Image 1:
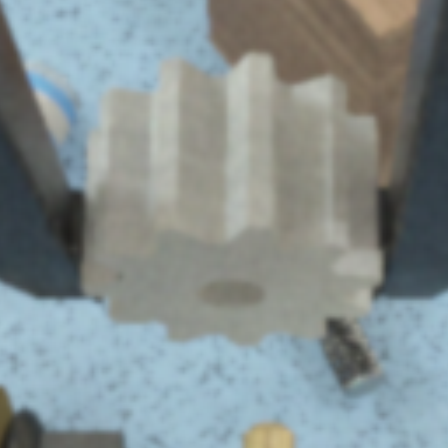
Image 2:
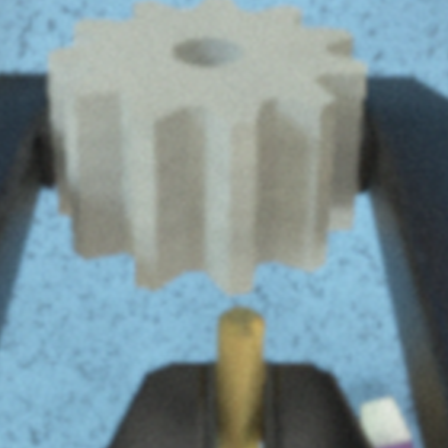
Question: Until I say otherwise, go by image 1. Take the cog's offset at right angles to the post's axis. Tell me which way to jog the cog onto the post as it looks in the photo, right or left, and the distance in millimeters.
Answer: Right, 3.9 millimeters
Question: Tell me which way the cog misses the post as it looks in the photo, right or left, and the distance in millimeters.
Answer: Left, 3.9 millimeters
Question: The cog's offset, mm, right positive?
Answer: -3.9 mm
